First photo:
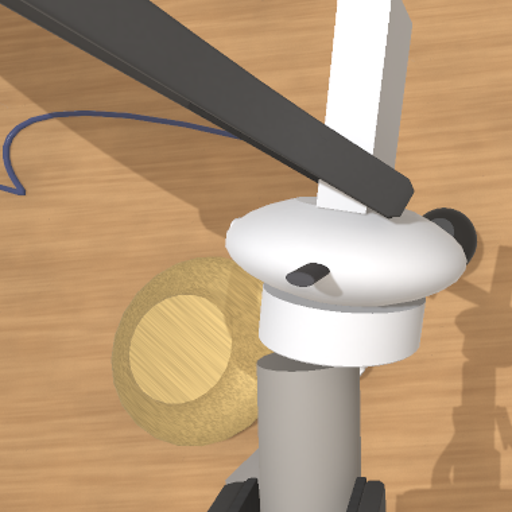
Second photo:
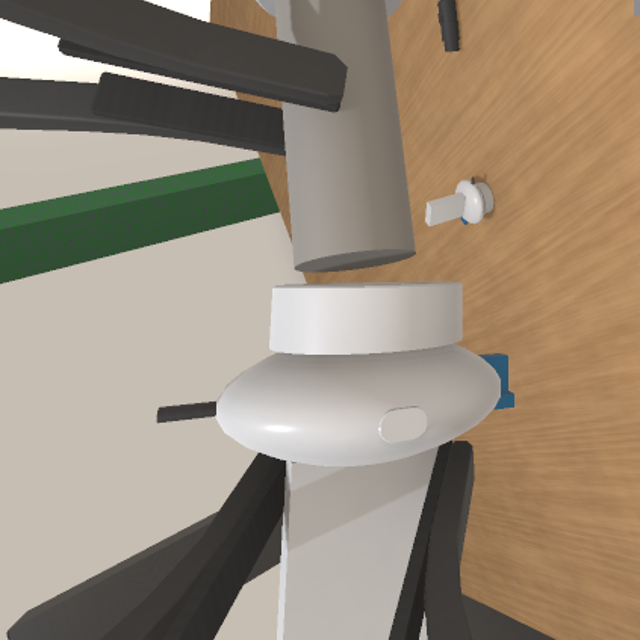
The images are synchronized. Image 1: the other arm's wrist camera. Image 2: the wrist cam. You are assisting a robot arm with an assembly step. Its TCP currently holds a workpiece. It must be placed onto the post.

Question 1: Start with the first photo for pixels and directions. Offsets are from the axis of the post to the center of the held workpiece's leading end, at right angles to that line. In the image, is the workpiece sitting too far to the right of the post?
Yes

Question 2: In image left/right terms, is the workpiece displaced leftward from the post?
No

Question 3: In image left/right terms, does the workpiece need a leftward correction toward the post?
Yes

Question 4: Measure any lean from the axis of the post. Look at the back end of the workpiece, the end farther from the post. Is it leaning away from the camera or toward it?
Toward it

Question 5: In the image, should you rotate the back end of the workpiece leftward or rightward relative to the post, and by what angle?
Leftward, 7°

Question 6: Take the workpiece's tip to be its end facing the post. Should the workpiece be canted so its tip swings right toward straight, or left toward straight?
Right

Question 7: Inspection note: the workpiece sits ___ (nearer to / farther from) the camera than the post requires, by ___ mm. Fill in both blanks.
Farther from, 1.4 mm

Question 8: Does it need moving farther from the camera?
No.
